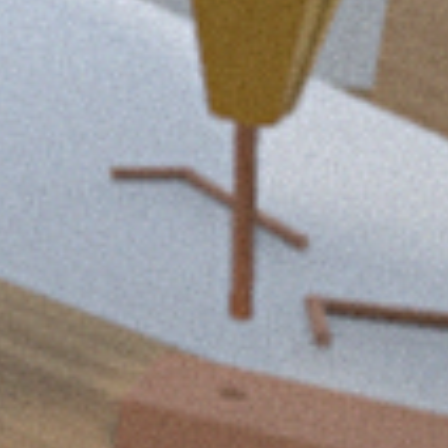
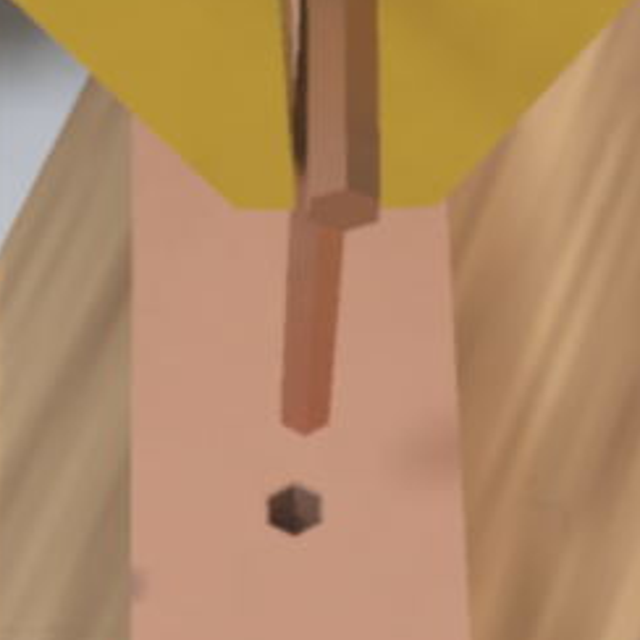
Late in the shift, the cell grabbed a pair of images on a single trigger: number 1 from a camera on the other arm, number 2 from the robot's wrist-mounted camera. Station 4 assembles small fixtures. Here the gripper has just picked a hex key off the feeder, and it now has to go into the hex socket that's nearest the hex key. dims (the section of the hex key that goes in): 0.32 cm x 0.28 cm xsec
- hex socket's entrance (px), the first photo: x=232, y=393
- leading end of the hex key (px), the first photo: x=241, y=318
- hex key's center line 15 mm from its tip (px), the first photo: x=244, y=204
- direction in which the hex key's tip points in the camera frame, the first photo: [0.03, 0.96, 0.28]
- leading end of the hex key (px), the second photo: x=304, y=413
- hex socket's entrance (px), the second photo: x=294, y=508
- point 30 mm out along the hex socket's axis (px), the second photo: x=272, y=201
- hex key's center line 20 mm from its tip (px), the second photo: x=316, y=228
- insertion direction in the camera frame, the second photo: [0.00, 0.44, 0.90]
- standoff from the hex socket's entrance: 11 mm
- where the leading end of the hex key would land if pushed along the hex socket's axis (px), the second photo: x=310, y=509
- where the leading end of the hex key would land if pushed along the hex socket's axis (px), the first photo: x=229, y=395

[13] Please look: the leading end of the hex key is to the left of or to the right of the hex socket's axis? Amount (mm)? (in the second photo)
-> 1 mm right

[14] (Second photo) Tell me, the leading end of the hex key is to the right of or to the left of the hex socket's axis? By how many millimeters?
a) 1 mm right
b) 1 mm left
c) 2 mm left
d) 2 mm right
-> a

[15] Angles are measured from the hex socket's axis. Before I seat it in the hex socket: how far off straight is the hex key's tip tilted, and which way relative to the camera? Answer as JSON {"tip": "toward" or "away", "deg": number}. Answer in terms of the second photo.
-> {"tip": "away", "deg": 6}

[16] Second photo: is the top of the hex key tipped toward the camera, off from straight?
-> yes

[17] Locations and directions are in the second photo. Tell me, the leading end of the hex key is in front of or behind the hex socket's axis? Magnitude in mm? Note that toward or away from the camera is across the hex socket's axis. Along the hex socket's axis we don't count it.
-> 0 mm

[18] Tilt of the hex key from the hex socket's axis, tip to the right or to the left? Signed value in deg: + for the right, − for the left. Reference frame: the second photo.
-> -3

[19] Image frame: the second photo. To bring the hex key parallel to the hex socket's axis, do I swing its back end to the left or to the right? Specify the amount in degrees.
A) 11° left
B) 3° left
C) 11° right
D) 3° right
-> B
